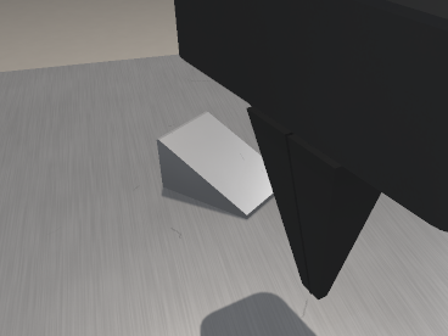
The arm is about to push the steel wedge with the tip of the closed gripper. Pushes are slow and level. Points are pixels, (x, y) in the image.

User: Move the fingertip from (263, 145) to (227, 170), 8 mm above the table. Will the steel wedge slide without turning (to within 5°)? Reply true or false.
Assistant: false
